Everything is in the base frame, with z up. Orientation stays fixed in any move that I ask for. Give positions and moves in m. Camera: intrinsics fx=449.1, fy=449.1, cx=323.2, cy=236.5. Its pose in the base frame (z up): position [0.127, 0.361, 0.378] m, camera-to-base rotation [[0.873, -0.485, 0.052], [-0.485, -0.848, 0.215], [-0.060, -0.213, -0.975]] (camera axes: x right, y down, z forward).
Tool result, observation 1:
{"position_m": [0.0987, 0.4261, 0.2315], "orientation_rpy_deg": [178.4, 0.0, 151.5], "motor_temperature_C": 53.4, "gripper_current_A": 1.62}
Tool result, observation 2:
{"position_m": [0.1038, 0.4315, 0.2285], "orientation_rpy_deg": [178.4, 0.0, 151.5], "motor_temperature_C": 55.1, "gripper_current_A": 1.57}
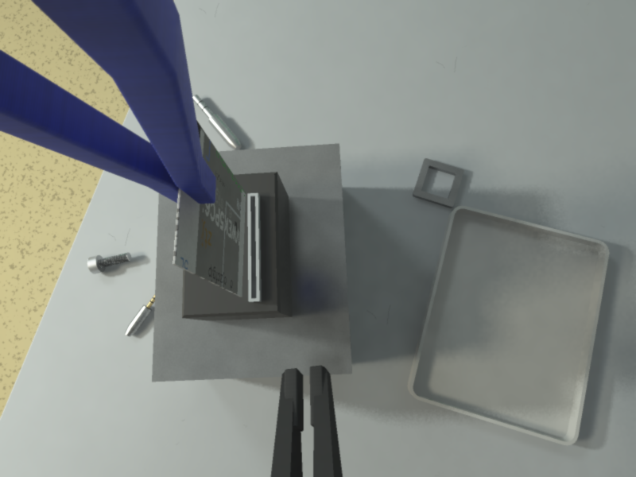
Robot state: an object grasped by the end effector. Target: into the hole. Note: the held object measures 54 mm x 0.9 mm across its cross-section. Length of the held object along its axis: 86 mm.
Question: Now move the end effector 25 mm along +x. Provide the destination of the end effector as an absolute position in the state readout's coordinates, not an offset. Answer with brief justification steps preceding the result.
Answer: Now at [0.1038, 0.4315, 0.2285]
Move by [0.0250, 0.0000, 0.0000]
x: 0.1038 + 0.0250 = 0.1288
y: 0.4315 + 0.0000 = 0.4315
z: 0.2285 + 0.0000 = 0.2285
Answer: [0.1288, 0.4315, 0.2285]

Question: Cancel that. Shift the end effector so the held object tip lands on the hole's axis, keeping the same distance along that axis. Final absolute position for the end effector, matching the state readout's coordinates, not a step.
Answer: [0.1066, 0.4313, 0.2285]

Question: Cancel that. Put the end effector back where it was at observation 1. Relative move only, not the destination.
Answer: [-0.0051, -0.0054, 0.0030]
